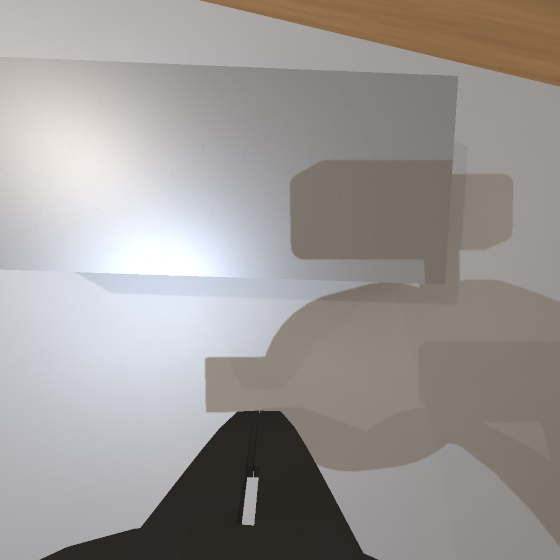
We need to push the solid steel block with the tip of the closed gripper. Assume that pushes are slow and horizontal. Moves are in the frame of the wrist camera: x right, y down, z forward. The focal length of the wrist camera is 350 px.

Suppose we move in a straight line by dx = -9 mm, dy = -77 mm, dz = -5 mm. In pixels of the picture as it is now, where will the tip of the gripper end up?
[235, 214]

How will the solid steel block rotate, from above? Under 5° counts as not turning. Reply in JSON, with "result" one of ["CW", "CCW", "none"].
{"result": "none"}

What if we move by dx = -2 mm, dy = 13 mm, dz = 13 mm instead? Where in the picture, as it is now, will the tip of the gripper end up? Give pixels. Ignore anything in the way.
[256, 434]

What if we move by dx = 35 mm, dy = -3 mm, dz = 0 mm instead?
[349, 408]

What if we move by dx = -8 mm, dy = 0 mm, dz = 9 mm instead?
[241, 406]

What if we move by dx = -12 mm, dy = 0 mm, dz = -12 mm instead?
[222, 427]
